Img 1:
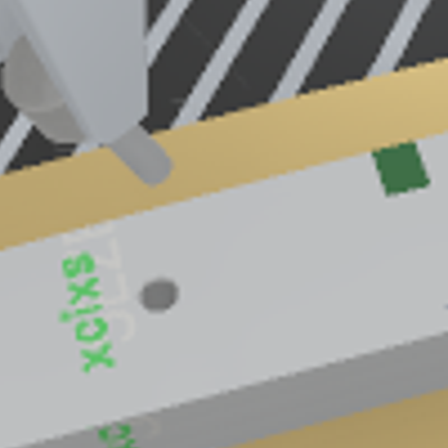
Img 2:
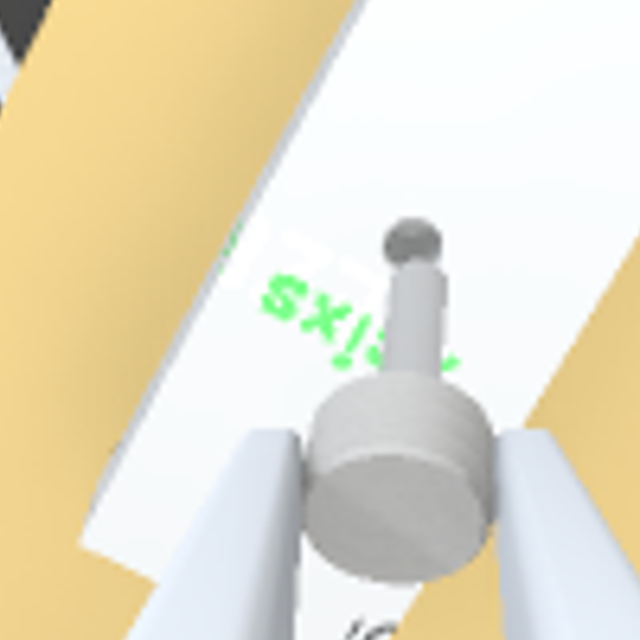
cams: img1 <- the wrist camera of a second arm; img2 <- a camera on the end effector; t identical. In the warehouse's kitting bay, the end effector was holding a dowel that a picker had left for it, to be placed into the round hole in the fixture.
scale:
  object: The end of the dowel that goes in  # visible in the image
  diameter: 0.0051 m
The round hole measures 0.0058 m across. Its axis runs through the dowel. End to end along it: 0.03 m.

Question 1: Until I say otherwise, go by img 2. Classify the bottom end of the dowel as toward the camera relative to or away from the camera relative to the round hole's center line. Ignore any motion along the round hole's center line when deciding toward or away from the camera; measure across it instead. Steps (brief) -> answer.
Img 2: leading end at (419, 280), round hole at (413, 247)
Img 1: leading end at (157, 170), round hole at (158, 294)
Let g be the gap along the axis, d the offset away from img 2's camera, and s the offset to the right in img 2
s ≈ 0.4 mm
In img 2 it looks 2.9 mm out along the axis: 0.32 g + 0.95 d = 2.9
In img 1 it looks 16.2 mm out along the axis: 0.59 g - 0.36 d - 0.72 s = 16.2
Solving: g = 24.7 mm, d = -5.3 mm
Final answer: Toward

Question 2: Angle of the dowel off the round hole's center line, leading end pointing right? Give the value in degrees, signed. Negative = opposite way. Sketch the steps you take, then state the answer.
Leading end at (419, 280)
30 mm back along its center line: (394, 520)
If it were straight, that would be at (425, 422)
The difference has a component of 35.6 px left
At about 13.65 px/mm, that's 35.6 / 13.65 = 2.6 mm
Its rear end leans asin(2.6 / 30) = 5° that way, so its leading end points right
Final answer: 5

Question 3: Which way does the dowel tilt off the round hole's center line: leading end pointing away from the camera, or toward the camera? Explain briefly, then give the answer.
If it were straight, the dowel would be seen about 20° from end-on
It's seen about 37° from end-on
Its rear end leans 37 - 20 = 17° away from the camera, so its leading end points toward the camera
Final answer: Toward

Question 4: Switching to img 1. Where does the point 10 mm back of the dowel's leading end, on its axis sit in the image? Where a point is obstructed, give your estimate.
(124, 136)

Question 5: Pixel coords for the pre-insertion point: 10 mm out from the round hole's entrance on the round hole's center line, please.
(146, 255)

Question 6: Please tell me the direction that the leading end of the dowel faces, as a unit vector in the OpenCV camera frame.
[0.34, 0.37, 0.87]

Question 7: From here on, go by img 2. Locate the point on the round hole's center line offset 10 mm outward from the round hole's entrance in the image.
(414, 281)

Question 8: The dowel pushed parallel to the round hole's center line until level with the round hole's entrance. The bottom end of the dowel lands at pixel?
(415, 195)

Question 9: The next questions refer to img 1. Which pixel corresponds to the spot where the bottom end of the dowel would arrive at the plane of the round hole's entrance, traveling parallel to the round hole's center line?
(187, 273)

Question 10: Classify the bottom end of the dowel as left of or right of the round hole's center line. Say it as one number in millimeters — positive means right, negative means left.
5.1

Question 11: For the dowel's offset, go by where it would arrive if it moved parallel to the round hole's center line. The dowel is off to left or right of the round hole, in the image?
Right

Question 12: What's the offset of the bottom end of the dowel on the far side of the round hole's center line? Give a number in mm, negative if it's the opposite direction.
2.2
